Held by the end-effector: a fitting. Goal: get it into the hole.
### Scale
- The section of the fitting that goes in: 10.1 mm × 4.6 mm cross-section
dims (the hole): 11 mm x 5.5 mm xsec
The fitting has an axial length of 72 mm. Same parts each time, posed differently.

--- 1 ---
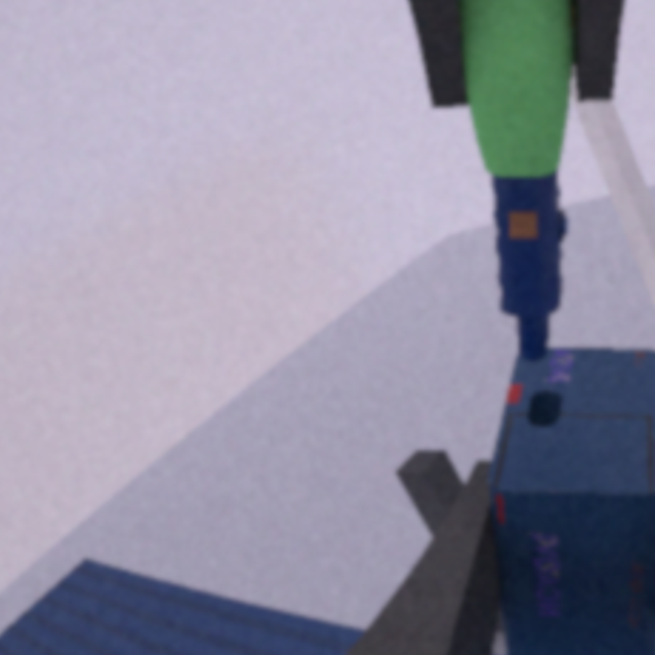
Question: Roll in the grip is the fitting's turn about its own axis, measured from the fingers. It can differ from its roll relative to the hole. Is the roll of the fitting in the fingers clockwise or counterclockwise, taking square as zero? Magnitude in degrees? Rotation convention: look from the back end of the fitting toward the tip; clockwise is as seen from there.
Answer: 6° clockwise
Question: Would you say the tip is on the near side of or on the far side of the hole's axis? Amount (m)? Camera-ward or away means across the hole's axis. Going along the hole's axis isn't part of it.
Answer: 0.002 m to the far side
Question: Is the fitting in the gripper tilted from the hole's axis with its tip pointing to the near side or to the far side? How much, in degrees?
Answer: 5° to the far side
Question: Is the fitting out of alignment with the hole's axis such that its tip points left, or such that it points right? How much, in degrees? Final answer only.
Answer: 0°

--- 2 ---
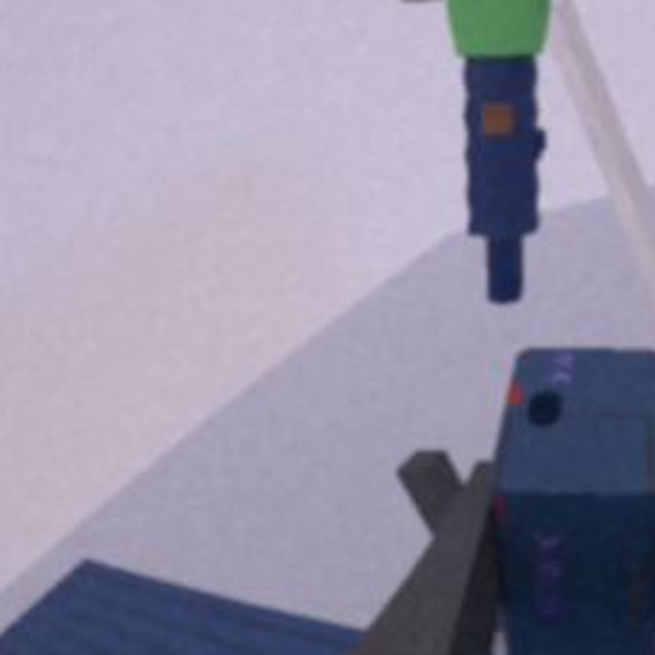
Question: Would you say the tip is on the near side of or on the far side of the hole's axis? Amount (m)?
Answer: 0.013 m to the near side
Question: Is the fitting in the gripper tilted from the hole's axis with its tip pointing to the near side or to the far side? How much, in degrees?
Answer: 11° to the near side
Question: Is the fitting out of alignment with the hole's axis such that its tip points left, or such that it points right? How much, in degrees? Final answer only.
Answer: 1° left

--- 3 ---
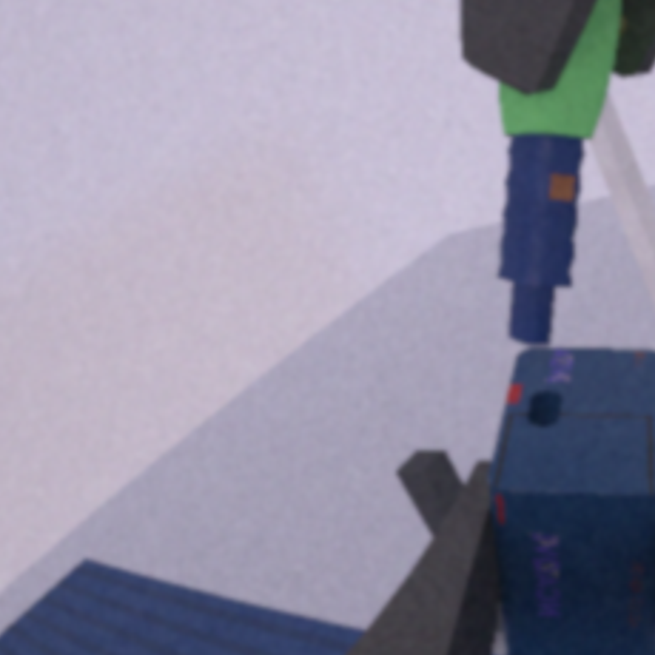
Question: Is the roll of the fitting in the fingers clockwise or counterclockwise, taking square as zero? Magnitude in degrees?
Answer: 23° clockwise
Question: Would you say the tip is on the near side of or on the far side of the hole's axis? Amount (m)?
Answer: 0.001 m to the far side
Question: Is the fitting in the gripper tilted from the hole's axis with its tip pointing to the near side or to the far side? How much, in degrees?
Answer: 21° to the near side
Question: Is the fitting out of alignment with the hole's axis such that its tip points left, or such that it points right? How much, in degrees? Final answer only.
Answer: 7° left

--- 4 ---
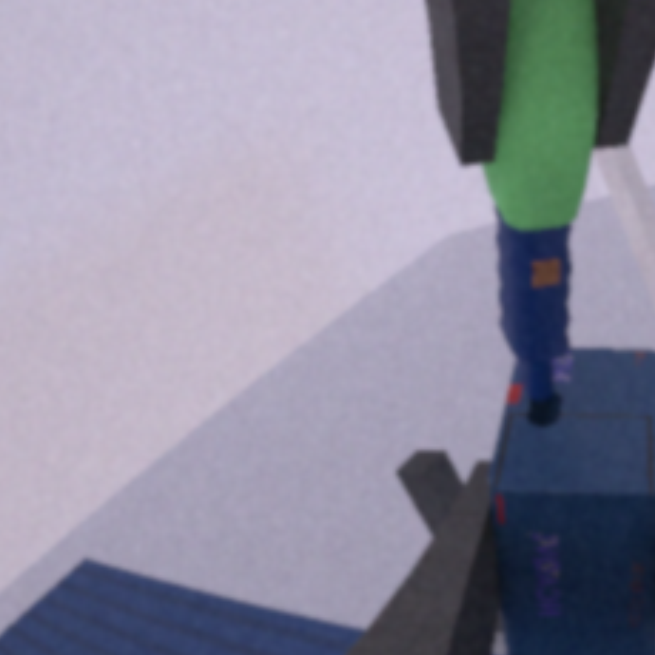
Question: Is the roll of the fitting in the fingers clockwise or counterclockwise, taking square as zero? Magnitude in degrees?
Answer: 0°
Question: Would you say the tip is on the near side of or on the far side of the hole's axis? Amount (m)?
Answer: 0.000 m
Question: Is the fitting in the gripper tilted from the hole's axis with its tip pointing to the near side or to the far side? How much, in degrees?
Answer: 6° to the far side
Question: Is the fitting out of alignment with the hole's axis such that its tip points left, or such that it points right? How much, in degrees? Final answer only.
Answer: 1° left
